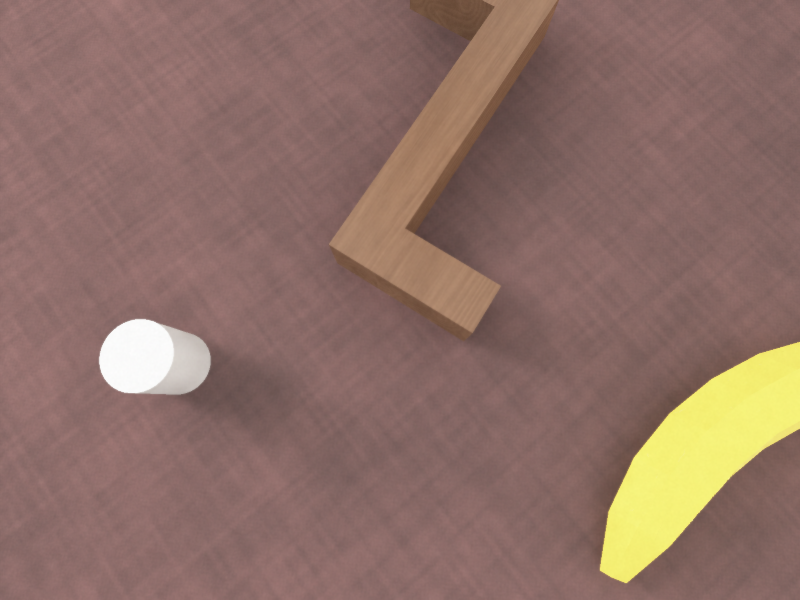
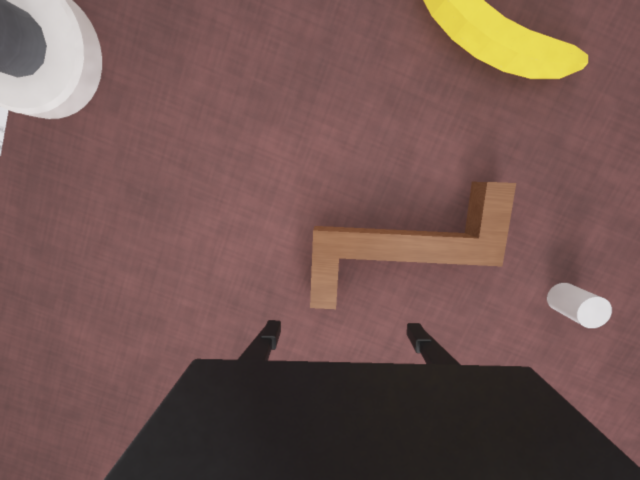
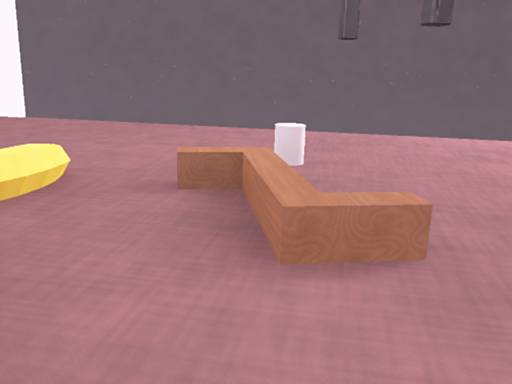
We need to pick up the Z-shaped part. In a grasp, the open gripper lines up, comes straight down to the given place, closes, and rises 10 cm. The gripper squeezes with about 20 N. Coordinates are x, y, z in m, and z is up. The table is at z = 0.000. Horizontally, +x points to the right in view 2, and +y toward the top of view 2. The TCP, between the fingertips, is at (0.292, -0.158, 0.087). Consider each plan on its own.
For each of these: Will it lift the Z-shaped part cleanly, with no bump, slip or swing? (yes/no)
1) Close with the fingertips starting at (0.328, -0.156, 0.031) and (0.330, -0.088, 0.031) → no
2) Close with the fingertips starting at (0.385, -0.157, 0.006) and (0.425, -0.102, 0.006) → no
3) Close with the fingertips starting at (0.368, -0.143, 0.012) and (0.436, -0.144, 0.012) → no
